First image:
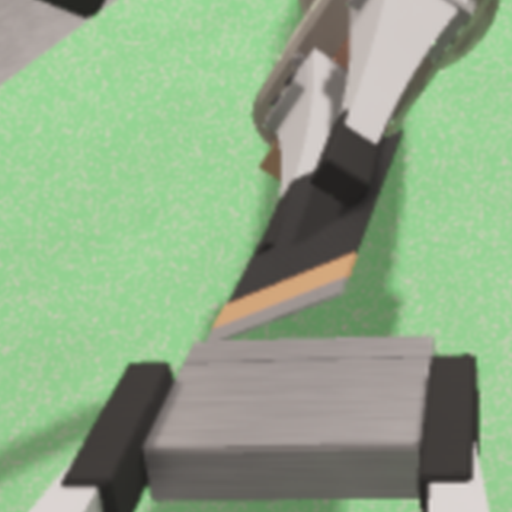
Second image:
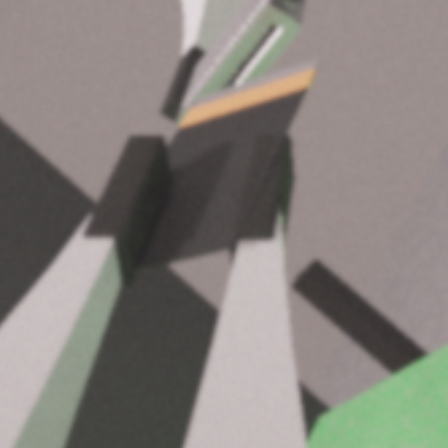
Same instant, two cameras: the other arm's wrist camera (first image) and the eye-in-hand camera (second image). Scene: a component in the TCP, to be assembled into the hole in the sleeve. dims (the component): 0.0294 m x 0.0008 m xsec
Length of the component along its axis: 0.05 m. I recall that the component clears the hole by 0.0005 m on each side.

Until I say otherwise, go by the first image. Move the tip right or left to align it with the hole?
Right
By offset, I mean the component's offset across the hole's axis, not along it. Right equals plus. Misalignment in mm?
-8.9 mm
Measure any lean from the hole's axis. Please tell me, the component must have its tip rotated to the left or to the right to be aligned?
To the right.
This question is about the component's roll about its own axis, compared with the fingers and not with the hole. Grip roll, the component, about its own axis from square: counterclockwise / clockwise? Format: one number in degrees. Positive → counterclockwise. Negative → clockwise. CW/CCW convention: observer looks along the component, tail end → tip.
24
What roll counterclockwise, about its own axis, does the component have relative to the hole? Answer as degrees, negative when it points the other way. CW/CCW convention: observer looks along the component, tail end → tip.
-27
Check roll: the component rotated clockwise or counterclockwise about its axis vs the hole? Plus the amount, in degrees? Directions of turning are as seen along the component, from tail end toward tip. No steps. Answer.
Clockwise, 27°
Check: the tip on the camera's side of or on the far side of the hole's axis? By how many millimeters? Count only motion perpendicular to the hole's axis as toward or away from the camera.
Far side, 4.6 mm
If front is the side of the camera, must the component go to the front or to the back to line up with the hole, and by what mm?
To the front, 4.6 mm.
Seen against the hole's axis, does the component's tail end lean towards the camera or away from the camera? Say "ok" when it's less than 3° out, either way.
Towards
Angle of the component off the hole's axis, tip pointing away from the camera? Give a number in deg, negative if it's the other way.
11
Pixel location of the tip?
(270, 321)
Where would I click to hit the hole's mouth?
(315, 363)
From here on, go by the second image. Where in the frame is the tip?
(258, 80)
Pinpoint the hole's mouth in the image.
(237, 76)
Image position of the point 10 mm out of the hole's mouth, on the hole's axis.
(229, 102)
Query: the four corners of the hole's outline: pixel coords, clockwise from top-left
(272, 24), (279, 29), (203, 125), (196, 121)
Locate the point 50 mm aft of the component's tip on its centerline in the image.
(150, 267)
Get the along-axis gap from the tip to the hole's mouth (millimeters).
13.0 mm
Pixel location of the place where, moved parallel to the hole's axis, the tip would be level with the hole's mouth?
(266, 46)
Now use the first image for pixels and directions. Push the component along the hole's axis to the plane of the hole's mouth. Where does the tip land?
(252, 369)
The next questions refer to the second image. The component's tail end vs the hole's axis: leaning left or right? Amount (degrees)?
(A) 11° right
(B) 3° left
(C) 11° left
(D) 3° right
C
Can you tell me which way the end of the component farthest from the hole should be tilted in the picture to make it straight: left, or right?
Right
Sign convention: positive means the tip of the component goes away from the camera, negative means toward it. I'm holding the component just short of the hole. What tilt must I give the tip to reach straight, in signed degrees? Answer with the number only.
4
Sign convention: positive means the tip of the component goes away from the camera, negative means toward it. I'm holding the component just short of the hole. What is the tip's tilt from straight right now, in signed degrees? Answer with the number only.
-4
